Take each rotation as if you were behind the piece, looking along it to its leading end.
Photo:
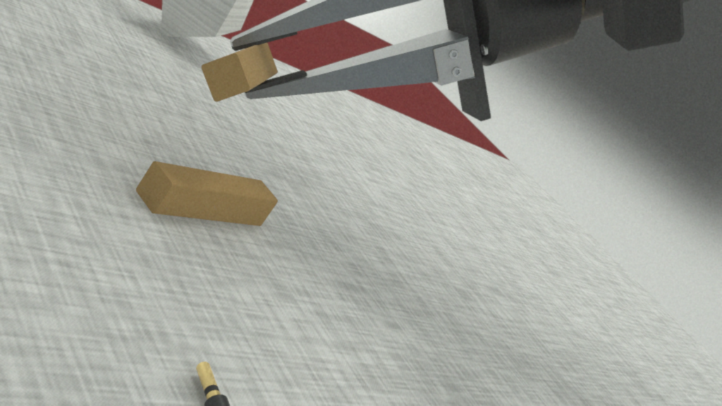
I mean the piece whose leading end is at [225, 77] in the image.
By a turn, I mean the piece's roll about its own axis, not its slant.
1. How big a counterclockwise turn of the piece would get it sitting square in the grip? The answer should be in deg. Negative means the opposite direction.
+8.3
